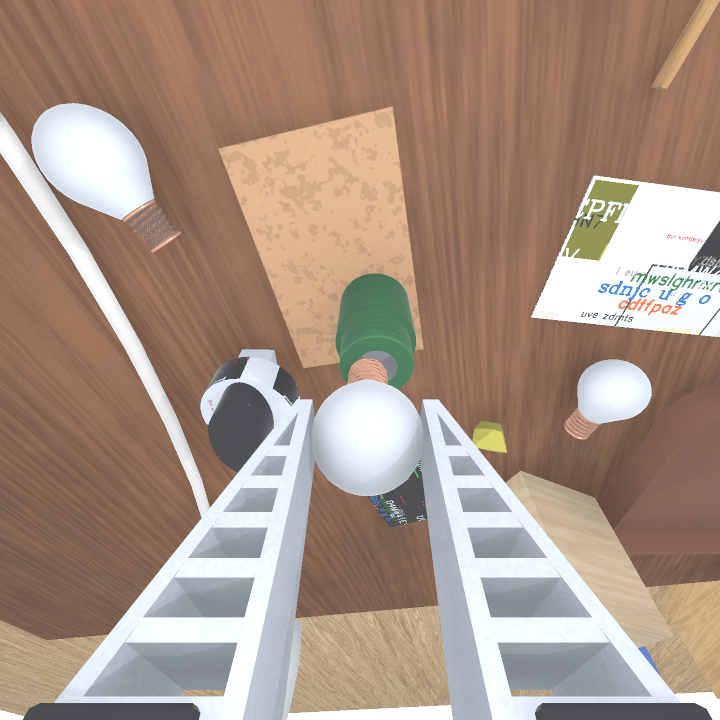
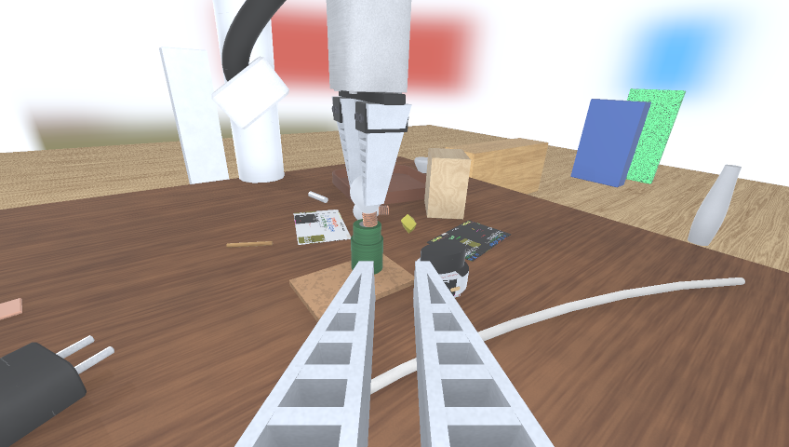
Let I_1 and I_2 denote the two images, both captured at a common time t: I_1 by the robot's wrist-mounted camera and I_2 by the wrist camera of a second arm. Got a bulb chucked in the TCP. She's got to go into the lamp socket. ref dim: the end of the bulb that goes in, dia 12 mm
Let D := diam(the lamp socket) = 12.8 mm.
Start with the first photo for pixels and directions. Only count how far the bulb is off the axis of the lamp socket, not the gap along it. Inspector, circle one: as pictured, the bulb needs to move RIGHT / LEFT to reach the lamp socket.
Right
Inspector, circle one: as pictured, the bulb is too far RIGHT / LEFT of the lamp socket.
Left
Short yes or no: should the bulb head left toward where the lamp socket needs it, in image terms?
No
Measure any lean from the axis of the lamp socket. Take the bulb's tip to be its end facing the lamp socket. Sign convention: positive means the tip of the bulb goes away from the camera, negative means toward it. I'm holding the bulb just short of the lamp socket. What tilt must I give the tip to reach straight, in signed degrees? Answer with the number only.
-5
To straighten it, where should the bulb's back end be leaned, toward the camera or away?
It should be leaned away from the camera.
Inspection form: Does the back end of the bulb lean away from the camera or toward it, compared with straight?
The back end leans 5° toward the camera.
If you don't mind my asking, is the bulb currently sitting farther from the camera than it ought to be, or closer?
farther
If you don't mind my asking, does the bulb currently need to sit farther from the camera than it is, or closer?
closer
